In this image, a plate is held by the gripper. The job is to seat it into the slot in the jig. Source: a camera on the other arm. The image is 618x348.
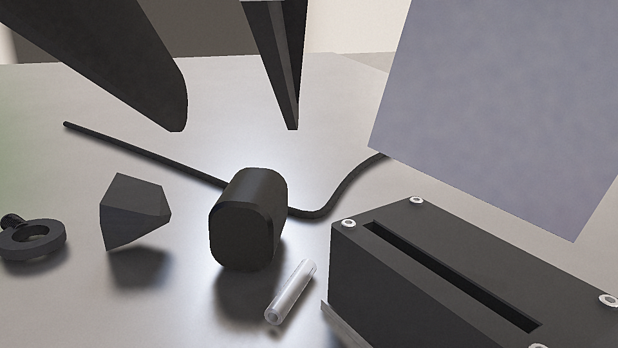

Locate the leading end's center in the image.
[463, 187]

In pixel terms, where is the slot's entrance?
[437, 266]

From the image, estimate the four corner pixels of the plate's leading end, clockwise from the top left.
[367, 146], [373, 142], [575, 235], [573, 243]

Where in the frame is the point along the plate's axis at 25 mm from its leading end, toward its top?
[494, 119]

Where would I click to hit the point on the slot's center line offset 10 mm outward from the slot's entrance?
[441, 240]

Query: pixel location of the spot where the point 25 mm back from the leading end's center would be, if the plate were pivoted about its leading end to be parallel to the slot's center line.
[476, 113]

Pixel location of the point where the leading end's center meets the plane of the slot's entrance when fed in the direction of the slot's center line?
[450, 257]

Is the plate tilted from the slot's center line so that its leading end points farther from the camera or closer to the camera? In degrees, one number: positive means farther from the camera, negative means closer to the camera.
4

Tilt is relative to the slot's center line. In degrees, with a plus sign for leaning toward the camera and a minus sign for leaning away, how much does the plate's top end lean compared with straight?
+4°

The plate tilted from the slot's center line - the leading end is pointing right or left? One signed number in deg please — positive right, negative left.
-12

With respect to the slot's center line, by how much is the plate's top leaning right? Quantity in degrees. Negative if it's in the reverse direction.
12

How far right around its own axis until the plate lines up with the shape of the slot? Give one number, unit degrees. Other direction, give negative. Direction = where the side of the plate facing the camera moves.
-23

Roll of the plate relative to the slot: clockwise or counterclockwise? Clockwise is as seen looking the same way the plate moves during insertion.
counterclockwise

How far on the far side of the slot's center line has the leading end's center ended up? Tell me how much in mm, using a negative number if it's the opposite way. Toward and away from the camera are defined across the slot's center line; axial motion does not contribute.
7.0
